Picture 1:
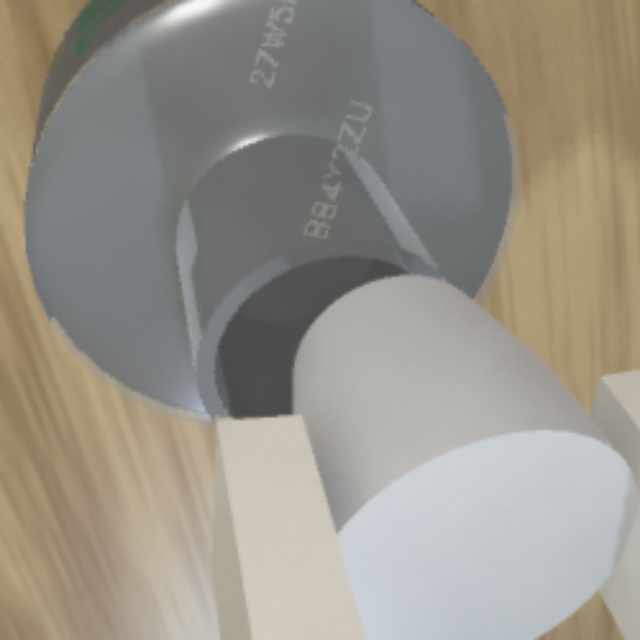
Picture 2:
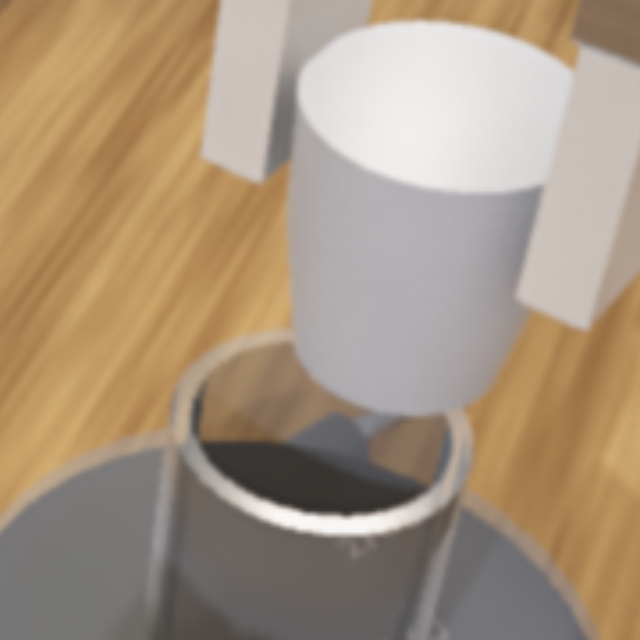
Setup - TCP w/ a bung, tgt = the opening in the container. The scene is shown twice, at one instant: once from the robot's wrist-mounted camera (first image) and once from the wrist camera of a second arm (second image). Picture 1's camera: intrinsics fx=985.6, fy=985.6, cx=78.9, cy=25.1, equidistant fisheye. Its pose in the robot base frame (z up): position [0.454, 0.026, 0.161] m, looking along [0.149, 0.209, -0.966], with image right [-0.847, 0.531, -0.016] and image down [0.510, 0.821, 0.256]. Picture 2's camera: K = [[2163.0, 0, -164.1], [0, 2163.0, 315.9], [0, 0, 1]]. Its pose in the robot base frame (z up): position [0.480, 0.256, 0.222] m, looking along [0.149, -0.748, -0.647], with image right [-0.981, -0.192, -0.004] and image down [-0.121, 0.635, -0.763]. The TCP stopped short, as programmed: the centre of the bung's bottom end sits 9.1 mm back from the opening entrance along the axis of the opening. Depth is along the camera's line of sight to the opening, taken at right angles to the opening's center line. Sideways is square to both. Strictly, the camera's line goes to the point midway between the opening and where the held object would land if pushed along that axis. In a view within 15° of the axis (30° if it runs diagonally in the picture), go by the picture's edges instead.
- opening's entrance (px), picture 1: [331, 359]
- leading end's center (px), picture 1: [391, 361]
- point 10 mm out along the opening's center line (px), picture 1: [351, 413]
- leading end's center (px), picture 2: [395, 346]
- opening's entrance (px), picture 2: [320, 425]
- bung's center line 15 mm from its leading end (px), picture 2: [421, 226]
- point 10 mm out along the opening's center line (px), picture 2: [335, 350]
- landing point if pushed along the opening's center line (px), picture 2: [381, 414]
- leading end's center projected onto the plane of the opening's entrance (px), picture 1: [369, 315]

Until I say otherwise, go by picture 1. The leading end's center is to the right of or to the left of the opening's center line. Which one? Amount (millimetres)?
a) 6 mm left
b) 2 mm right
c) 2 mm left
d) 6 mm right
d

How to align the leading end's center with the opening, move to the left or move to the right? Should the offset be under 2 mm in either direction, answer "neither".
left

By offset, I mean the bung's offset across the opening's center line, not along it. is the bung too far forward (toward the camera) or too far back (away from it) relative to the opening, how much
too far forward, 3 mm

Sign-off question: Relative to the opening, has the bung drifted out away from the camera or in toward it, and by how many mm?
In toward the camera, 3 mm
